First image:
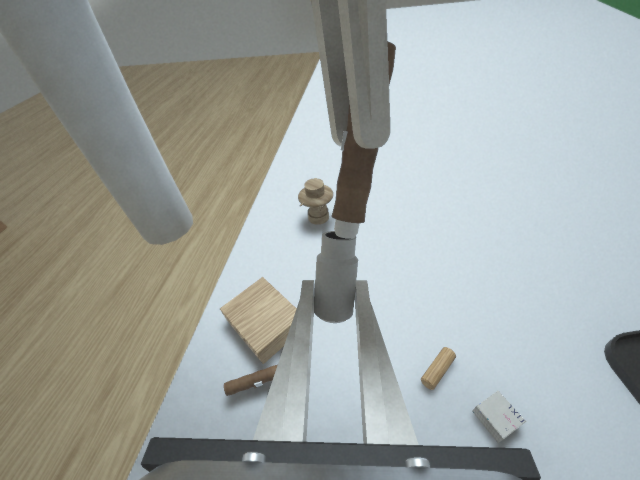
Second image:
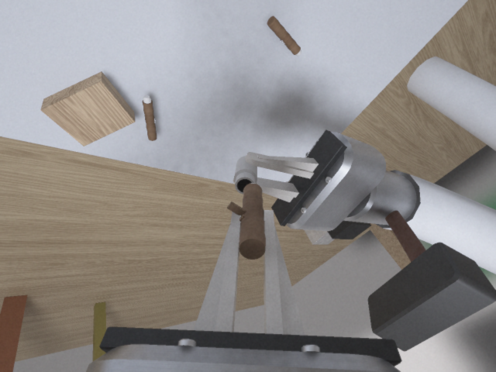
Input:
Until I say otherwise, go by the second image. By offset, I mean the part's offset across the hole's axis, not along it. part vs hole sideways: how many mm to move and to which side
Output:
5.1 mm, left

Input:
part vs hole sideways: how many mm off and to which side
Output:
5.1 mm, right

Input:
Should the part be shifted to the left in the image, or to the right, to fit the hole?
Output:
It should be shifted to the left.

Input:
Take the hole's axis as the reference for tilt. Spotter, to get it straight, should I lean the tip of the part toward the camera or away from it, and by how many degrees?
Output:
Toward the camera, 5°

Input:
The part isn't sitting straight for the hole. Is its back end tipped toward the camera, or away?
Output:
Toward

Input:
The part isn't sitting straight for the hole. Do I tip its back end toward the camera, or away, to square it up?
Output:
Away
